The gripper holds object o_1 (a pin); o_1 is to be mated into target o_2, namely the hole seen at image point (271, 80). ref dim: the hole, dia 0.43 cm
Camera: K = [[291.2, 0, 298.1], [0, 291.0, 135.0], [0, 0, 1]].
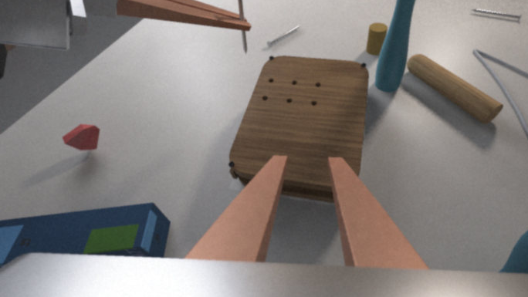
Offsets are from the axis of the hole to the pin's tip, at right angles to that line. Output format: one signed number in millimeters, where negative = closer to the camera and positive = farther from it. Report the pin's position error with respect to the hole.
29.6
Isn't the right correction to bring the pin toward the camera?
Yes
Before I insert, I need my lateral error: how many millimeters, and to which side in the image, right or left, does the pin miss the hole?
16.2 mm, left
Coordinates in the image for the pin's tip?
[245, 54]
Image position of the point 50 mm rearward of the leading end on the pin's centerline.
[240, 1]
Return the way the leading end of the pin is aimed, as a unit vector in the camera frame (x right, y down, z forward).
[-0.06, 0.59, 0.81]
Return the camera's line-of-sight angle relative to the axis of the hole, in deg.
47°
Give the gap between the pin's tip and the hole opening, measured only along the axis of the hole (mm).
10.4 mm
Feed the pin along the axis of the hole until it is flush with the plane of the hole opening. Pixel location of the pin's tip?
[248, 62]
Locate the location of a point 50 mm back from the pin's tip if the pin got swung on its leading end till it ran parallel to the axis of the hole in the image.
[231, 2]
